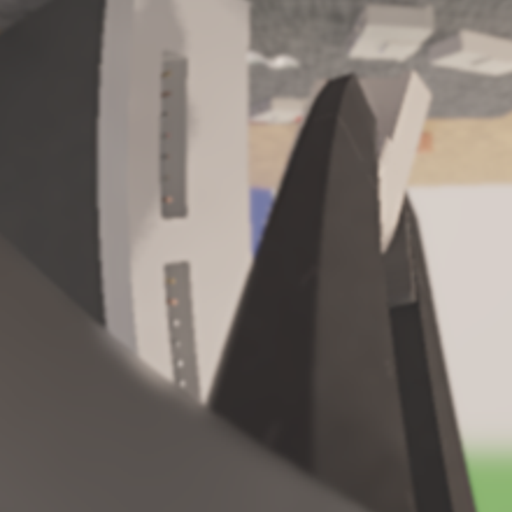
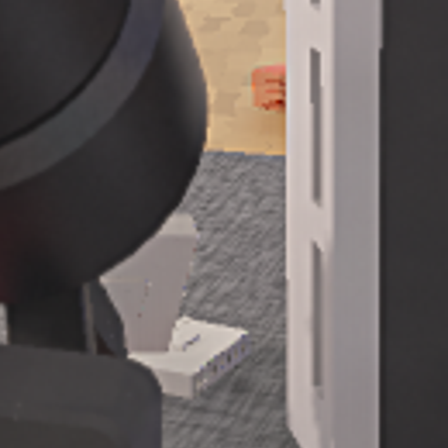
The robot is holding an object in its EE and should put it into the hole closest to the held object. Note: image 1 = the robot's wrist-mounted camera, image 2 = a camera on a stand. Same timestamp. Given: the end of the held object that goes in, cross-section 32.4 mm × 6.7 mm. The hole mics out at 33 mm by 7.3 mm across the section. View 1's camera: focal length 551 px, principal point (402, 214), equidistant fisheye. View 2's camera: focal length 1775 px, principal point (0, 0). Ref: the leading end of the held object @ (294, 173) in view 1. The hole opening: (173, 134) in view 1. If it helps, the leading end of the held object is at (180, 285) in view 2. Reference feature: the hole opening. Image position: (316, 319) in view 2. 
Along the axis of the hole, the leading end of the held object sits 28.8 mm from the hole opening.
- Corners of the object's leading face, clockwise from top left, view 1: (313, 78), (333, 98), (276, 272), (250, 260)
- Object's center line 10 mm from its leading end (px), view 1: (343, 177)
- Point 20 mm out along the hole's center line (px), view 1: (250, 121)
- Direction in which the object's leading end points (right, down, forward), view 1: [-0.87, -0.10, 0.47]
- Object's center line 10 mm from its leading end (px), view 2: (133, 285)
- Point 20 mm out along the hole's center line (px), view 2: (223, 327)
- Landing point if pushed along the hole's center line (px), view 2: (315, 275)
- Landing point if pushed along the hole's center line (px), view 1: (176, 182)
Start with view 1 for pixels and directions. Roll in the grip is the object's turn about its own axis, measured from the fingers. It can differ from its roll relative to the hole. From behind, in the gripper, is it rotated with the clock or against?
against
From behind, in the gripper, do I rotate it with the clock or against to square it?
with
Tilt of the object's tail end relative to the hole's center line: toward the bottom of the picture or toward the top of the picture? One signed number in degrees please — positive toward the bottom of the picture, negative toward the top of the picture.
6
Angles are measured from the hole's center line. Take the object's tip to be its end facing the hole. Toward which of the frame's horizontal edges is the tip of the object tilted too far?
Toward the top edge
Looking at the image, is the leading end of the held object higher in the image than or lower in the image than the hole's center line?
Lower
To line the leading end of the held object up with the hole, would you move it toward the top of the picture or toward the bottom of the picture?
Up
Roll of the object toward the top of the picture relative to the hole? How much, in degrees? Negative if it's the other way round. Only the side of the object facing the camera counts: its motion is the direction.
22
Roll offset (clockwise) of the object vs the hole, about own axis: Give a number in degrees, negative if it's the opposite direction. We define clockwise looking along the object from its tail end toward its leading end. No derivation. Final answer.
22
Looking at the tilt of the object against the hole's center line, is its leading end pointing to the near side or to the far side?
Far side
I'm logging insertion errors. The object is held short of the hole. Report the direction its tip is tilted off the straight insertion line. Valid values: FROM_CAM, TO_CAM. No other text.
FROM_CAM
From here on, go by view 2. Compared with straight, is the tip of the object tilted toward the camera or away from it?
The tip is tilted 7° away from the camera.
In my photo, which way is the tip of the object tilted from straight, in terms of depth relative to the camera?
Away from the camera
